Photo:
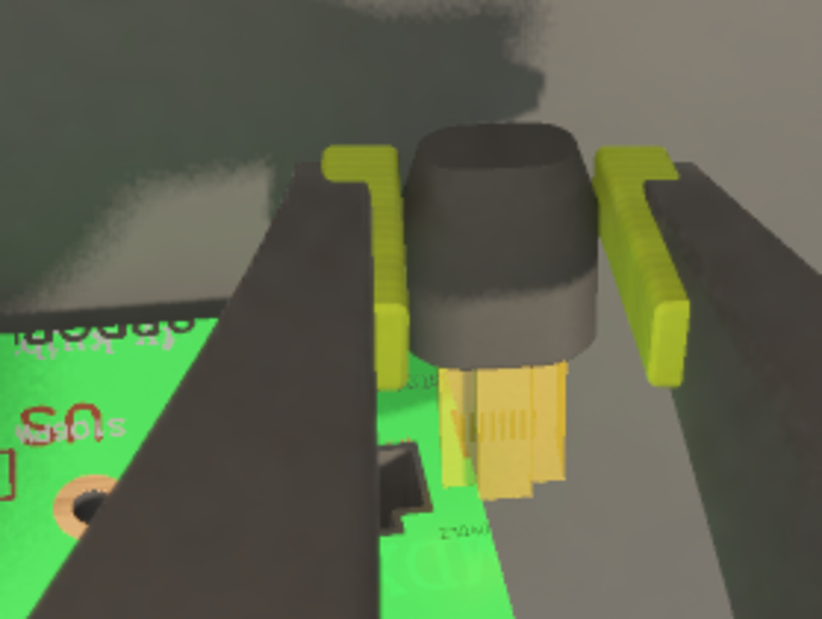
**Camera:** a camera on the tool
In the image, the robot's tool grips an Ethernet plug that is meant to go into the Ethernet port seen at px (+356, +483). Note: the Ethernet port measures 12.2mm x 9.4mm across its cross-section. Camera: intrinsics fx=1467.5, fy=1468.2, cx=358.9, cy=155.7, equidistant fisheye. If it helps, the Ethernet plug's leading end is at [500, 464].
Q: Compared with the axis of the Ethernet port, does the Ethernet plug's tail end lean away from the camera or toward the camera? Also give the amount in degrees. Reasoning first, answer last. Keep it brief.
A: Tip at [500, 464]
30 mm back along its center line: [498, 191]
If it were straight, that would be at [545, 245]
The difference has a component of 57.6 px away from the camera
At about 7.98 px/mm, that's 57.6 / 7.98 = 7.2 mm
Its tail end leans asin(7.2 / 30) = 14° that way, so its tip points toward the camera
=> away, 14°
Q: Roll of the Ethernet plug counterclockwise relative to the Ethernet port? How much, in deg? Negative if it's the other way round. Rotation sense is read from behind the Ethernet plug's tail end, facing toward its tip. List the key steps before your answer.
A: Across its tip, its midline runs from [441, 467] to [559, 460]
Matched to the Ethernet port, that would run from [442, 473] to [557, 454]
So it's rolled about 10° clockwise
=> -10
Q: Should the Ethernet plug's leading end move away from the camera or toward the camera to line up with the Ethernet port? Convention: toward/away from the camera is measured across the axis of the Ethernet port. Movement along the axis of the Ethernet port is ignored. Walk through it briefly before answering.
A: Tip at [500, 464], Ethernet port at [356, 483]
Gap along the axis ≈ 3.5 mm
Pushed straight in, it lands at [496, 485]
Its miss has a component of 18.3 px away from the camera
Scale that way ≈ 8.08 px/mm
Offset = 18.3 / 8.08 = 2.3 mm
=> toward
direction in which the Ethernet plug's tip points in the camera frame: [0.06, 0.90, 0.44]
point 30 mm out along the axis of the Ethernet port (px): [376, 270]
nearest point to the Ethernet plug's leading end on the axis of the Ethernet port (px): [358, 462]
